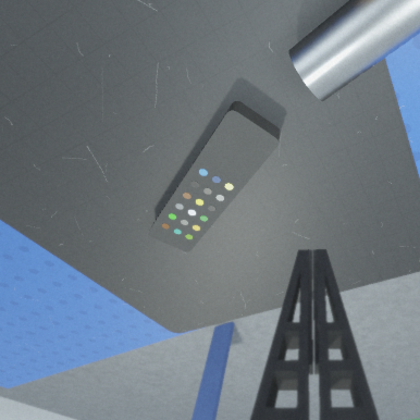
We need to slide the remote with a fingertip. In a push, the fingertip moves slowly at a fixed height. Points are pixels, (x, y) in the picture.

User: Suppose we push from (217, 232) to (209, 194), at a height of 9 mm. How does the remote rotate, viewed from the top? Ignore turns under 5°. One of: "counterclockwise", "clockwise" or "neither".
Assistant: clockwise
